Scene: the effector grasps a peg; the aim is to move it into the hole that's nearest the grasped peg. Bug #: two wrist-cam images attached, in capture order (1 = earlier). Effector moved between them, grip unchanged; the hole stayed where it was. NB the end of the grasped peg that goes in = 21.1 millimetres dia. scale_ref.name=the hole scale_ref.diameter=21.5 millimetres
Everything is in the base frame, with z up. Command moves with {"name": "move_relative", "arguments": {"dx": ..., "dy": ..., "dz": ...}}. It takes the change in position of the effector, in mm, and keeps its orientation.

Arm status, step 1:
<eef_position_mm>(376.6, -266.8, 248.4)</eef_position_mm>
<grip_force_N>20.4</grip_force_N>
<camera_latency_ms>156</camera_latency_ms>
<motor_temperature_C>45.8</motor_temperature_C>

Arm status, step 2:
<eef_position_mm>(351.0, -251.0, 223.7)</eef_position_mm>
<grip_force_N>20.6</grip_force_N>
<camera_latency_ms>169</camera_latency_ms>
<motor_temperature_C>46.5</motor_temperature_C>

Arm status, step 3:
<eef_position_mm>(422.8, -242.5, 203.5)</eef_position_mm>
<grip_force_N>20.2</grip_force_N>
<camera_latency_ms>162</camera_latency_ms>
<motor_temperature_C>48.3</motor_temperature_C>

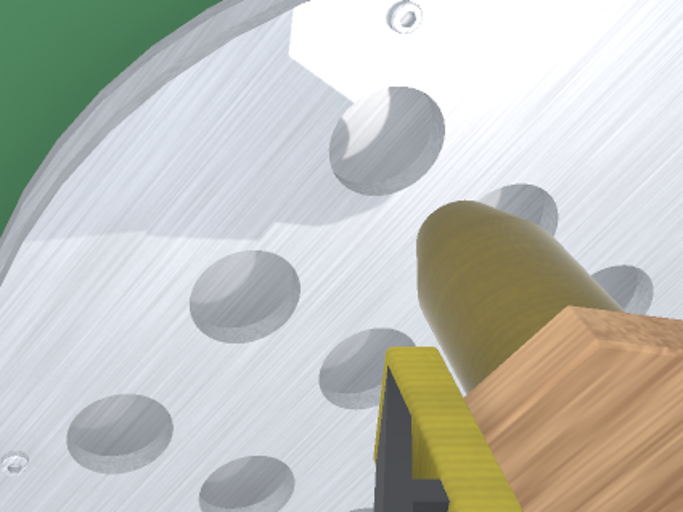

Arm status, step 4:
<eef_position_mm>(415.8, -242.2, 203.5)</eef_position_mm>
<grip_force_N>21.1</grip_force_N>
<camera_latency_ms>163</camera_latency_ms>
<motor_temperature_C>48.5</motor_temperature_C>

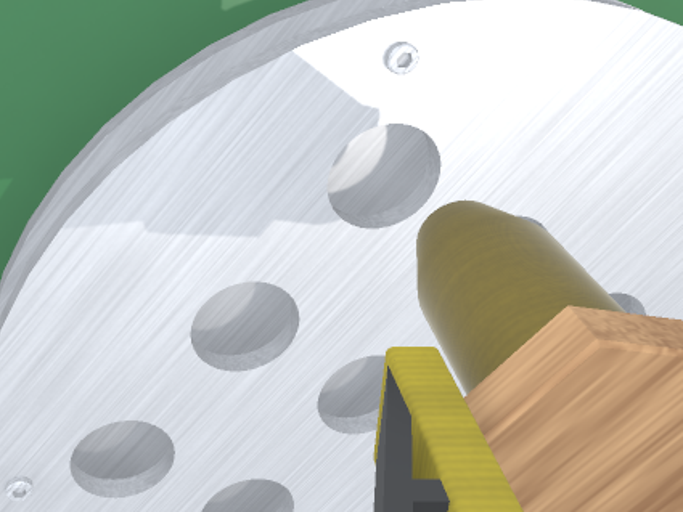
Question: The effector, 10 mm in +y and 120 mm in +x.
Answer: {"name": "move_relative", "arguments": {"dx": 120.0, "dy": 10.0, "dz": 0.0}}
